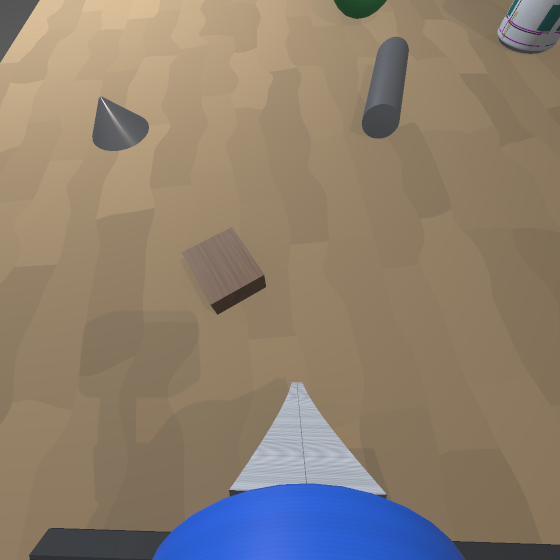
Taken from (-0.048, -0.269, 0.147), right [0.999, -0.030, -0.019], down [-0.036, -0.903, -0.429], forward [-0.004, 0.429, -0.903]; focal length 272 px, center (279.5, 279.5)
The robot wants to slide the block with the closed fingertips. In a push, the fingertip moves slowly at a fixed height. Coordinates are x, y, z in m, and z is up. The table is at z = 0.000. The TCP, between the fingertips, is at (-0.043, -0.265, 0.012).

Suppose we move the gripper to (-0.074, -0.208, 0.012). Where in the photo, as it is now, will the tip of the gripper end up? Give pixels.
(233, 286)

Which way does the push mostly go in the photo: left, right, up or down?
up

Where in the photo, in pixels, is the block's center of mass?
(224, 270)

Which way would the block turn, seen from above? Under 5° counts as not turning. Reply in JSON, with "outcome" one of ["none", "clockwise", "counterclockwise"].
{"outcome": "none"}
